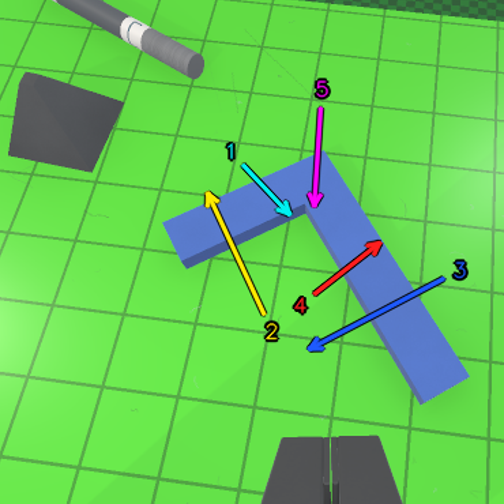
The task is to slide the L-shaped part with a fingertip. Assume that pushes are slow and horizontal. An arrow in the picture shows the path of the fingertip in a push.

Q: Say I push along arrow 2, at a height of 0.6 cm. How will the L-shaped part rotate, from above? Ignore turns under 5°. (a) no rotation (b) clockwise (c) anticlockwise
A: b
